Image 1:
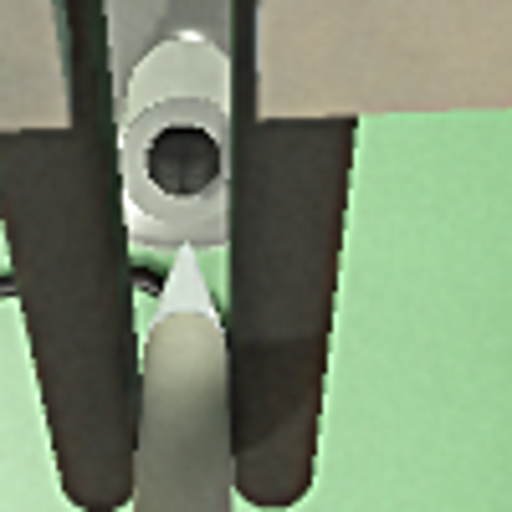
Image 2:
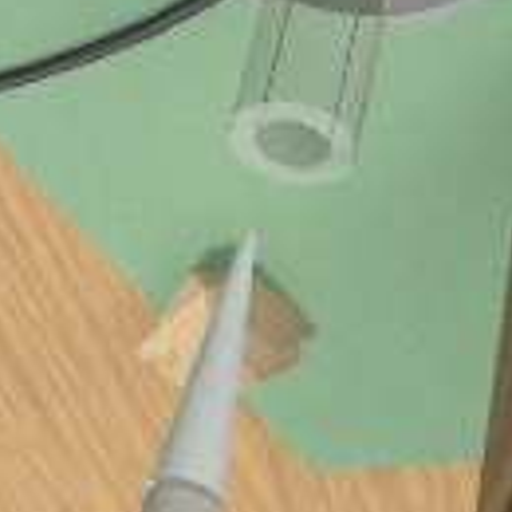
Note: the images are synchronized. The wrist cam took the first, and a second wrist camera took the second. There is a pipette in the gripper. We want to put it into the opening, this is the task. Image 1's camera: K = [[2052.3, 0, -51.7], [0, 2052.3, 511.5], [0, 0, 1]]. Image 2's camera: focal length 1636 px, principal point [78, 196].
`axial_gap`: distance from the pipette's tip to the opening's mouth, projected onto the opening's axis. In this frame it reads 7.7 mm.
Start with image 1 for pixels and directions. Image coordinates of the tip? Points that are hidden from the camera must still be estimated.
[185, 250]
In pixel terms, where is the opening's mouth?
[183, 161]
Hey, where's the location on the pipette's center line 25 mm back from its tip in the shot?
[185, 326]
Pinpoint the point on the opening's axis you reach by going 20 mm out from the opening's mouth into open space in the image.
[182, 211]
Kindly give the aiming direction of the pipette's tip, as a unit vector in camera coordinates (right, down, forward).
[0.11, -0.40, 0.91]
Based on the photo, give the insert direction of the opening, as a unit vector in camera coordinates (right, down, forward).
[0.11, -0.40, 0.91]
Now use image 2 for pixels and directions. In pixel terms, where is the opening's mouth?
[291, 144]
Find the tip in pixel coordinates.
[249, 235]
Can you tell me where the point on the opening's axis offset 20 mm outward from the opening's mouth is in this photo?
[253, 300]
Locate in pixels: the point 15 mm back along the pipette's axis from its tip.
[219, 354]
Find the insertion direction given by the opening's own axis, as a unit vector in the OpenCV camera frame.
[0.26, -0.79, 0.56]
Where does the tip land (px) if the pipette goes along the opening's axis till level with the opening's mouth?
[263, 179]
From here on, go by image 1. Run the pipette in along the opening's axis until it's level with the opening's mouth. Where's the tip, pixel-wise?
[186, 230]
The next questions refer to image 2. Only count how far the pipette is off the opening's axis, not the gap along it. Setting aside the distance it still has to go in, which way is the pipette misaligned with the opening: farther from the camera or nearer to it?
Farther
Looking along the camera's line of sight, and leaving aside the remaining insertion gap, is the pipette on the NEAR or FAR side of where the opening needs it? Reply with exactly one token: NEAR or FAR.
FAR
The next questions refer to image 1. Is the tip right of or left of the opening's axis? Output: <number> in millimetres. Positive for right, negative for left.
1
